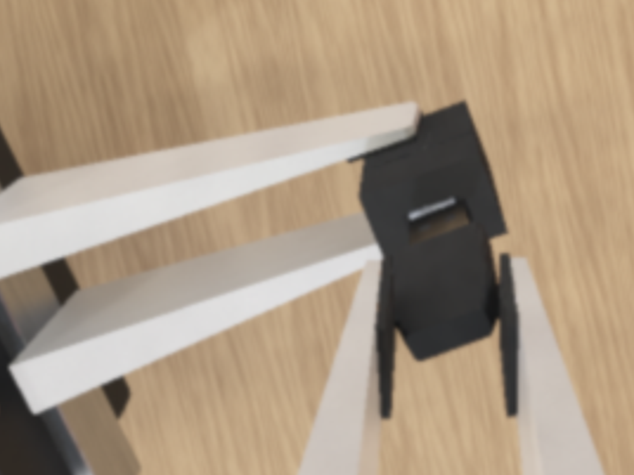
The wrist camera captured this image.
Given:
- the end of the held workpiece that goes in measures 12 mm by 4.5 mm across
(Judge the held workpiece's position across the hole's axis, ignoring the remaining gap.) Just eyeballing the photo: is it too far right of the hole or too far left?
It's too far right.
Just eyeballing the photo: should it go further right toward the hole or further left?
It should go further left.
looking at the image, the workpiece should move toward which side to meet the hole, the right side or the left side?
the left side
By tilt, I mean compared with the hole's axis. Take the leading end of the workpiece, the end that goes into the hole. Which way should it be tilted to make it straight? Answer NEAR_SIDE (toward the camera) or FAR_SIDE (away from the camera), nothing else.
FAR_SIDE
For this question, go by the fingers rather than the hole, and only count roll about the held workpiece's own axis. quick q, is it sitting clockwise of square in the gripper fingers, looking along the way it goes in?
no
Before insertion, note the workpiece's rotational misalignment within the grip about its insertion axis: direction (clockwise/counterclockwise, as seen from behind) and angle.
Counterclockwise, 21°
